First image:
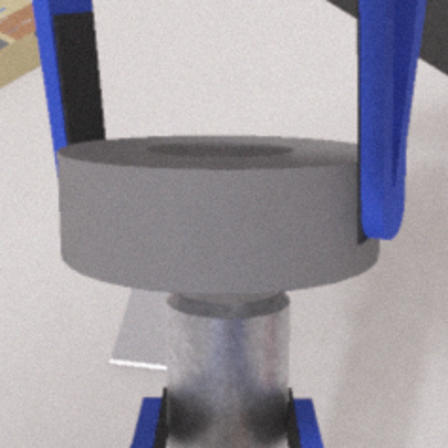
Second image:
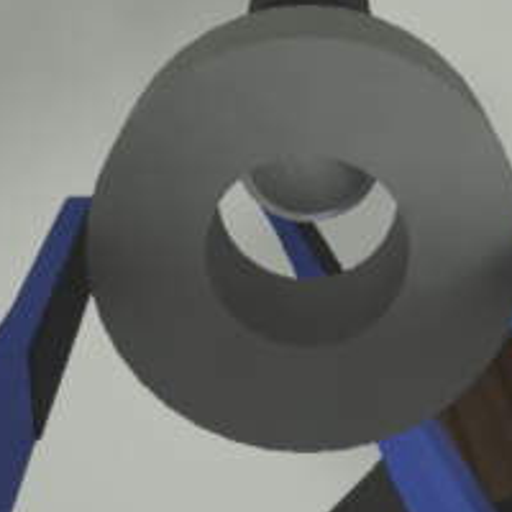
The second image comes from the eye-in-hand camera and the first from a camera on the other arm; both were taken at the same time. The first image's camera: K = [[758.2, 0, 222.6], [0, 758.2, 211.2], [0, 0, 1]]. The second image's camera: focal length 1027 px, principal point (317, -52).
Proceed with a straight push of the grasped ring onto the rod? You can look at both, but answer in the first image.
No. Move the grasped ring 1.4 mm right and 2.4 mm farther from the camera. Then push it straight on.
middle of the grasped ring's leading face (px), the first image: (220, 249)
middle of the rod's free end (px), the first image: (228, 287)
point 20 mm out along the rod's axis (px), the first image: (228, 173)
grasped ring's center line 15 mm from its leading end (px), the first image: (220, 161)
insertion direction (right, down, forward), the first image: [0.00, 0.98, 0.19]
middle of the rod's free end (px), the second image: (308, 155)
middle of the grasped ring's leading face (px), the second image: (308, 194)
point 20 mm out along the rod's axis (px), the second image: (308, 214)
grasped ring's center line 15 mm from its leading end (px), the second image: (307, 244)
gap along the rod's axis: 7.4 mm
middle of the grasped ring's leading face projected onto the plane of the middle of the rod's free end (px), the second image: (308, 174)
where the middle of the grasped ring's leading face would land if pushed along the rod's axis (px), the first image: (219, 291)

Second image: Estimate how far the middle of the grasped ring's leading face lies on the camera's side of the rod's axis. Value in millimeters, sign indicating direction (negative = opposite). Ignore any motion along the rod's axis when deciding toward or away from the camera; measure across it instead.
-2.8
